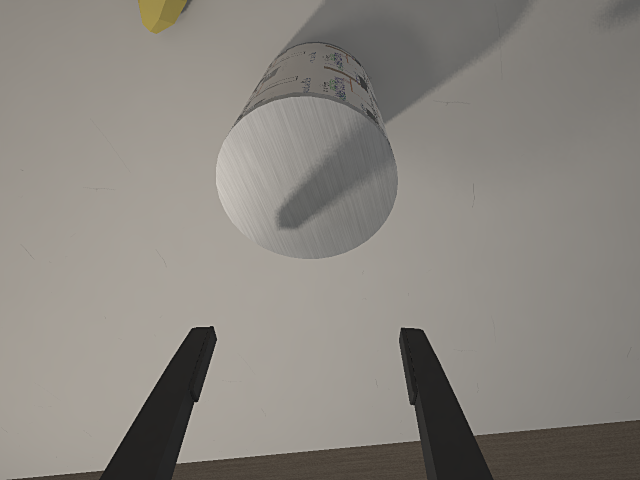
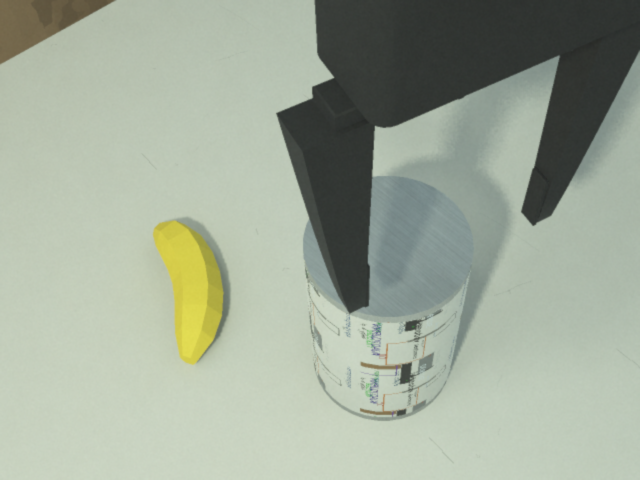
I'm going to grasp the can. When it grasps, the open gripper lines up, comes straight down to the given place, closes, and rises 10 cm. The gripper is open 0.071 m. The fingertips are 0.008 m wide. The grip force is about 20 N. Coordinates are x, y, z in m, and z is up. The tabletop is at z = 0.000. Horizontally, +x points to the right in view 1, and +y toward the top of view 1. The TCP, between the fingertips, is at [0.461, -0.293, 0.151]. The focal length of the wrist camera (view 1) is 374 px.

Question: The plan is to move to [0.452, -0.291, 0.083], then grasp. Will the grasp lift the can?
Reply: No.
